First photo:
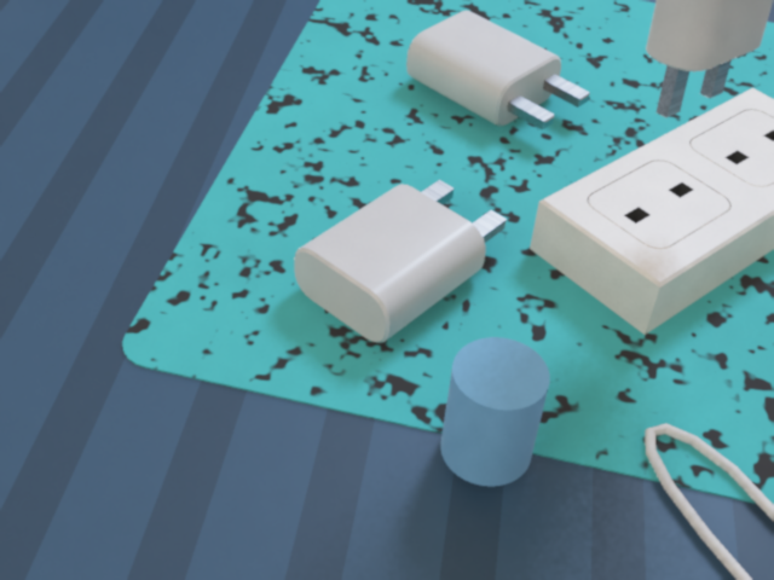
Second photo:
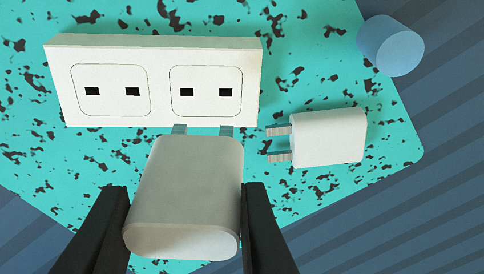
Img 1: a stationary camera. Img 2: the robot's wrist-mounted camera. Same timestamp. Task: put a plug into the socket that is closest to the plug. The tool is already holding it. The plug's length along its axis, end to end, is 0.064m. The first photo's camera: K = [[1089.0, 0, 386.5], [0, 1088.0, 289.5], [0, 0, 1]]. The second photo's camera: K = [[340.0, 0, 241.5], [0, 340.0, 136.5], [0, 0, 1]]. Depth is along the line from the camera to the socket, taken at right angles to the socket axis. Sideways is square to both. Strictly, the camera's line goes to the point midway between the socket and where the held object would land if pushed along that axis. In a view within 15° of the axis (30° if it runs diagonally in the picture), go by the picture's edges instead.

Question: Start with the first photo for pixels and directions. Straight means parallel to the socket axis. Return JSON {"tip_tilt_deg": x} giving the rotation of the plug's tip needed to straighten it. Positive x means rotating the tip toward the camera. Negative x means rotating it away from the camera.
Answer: {"tip_tilt_deg": -7.1}

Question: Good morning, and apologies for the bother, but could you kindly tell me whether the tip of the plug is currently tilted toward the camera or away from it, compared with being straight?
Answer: Toward

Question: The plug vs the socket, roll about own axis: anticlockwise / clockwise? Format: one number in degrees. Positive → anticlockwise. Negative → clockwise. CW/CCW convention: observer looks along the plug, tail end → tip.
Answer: +1.4

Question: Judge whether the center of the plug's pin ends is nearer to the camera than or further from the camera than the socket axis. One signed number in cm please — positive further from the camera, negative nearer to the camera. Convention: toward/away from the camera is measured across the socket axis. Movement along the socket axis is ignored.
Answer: -0.02

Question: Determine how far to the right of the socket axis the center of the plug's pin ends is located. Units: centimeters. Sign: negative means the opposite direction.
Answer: +0.03

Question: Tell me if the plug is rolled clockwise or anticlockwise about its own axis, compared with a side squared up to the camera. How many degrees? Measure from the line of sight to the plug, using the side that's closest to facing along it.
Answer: 29.5 degrees clockwise

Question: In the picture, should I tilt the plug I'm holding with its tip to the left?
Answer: Yes
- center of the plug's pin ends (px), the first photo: (689, 103)
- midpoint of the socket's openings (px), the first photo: (659, 202)
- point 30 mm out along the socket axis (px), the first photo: (682, 124)
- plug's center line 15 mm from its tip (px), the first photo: (701, 56)
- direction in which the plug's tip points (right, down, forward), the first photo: [-0.06, 0.81, 0.59]
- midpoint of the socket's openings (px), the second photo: (206, 92)
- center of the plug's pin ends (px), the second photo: (204, 127)
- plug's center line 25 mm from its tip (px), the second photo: (196, 163)
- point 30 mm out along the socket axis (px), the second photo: (204, 119)
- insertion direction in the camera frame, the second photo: [-0.06, -0.56, 0.83]
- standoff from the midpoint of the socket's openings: 3.76 cm
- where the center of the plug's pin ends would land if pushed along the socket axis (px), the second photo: (206, 91)
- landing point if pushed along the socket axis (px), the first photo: (660, 202)
